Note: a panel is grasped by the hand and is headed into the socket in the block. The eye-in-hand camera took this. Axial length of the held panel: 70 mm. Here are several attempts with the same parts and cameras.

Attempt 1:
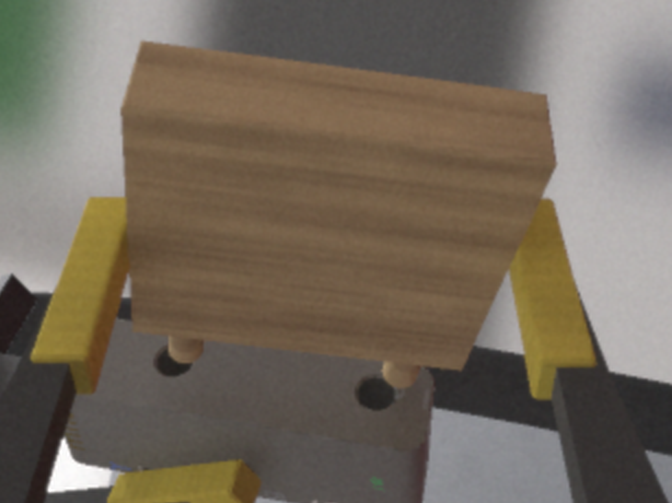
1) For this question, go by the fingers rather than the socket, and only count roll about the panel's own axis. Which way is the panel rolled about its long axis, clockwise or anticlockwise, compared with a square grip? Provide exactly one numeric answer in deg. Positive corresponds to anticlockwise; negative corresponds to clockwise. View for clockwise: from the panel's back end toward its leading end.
-2.3
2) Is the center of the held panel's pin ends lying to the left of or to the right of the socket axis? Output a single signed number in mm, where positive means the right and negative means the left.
4.0
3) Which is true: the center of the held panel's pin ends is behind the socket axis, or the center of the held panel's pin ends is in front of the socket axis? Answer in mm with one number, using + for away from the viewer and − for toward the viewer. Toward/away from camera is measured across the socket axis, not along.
-1.8

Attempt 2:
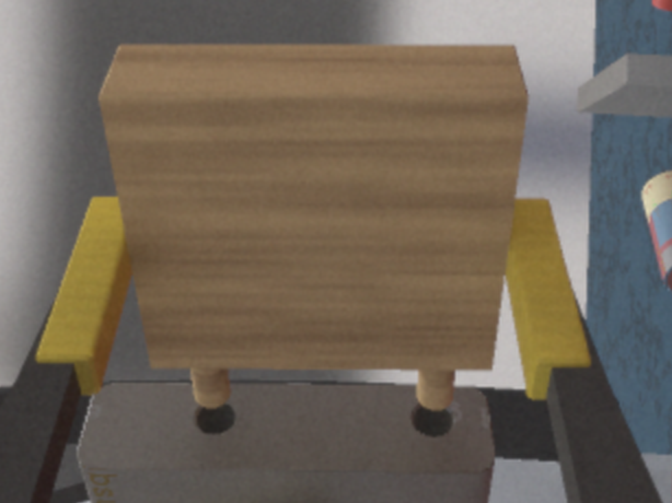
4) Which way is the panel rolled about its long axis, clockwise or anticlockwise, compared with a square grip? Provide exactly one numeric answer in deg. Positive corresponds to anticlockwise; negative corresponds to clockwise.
0.0
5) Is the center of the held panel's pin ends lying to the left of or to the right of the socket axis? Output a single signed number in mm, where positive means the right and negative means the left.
0.0
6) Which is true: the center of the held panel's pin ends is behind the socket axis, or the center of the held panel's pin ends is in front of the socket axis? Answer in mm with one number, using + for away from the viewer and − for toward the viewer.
0.0

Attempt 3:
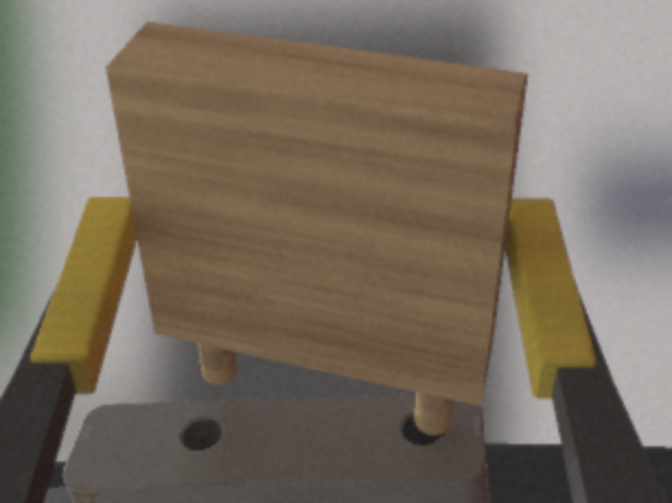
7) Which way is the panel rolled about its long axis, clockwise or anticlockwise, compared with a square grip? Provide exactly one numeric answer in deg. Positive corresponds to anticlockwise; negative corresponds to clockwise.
-14.9
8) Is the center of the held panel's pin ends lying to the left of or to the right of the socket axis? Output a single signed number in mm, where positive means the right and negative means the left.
3.5
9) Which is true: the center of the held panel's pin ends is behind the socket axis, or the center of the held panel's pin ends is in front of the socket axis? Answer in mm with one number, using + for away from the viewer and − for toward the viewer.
3.9

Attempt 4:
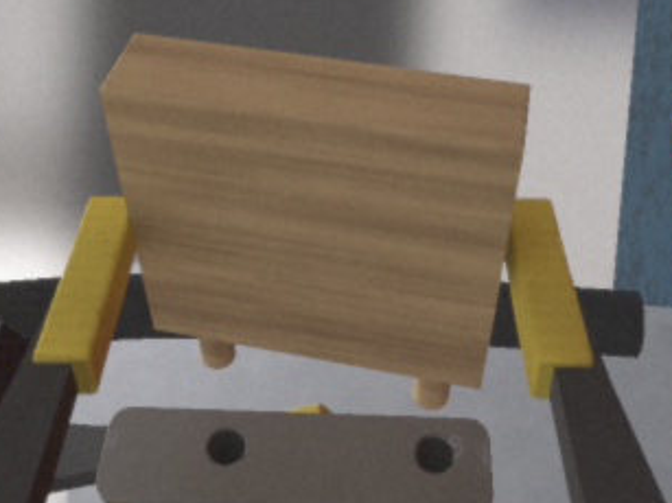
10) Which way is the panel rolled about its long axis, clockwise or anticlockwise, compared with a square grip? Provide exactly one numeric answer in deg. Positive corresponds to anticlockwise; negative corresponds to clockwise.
-11.4
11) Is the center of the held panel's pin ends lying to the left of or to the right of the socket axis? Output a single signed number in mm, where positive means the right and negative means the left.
-0.1
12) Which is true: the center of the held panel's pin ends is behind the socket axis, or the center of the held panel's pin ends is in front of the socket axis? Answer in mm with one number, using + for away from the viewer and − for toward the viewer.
7.0

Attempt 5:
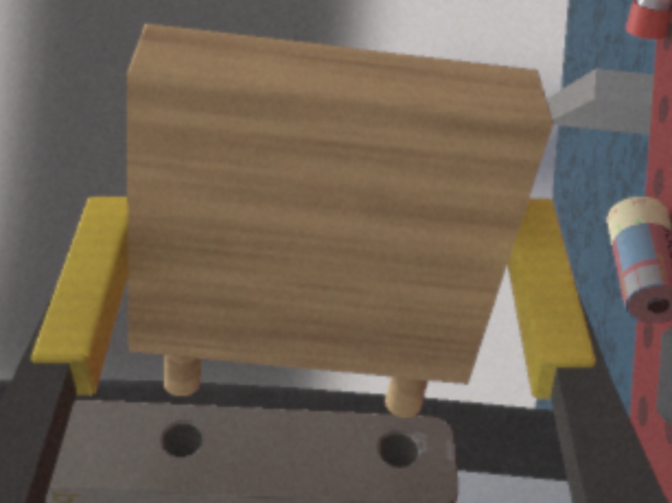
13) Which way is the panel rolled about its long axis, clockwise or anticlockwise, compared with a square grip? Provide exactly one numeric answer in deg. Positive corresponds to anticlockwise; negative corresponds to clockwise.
0.0
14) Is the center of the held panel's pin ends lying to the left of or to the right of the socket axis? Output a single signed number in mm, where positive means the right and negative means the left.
0.1
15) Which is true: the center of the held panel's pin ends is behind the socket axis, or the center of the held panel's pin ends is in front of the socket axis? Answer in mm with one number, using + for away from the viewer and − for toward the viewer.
2.7
